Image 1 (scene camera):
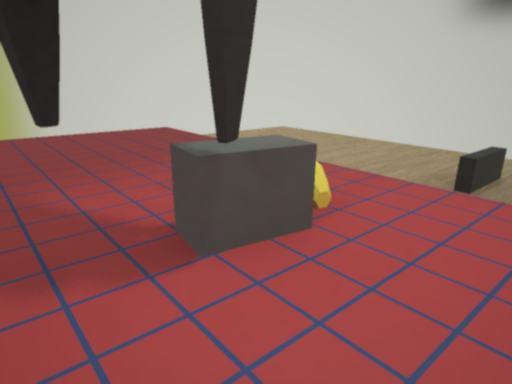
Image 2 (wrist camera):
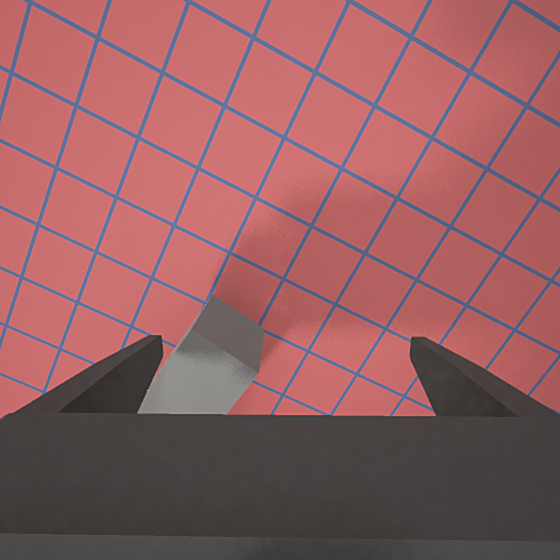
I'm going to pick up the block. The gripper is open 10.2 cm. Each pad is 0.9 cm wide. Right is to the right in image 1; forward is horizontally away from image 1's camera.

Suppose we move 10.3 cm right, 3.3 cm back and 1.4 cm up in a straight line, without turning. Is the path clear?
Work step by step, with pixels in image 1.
Path of the gripper's tip: (127, 133) to (369, 112)
Height above the table: 5.5 cm to 6.8 cm
Nothing is in the way.
Answer: Yes
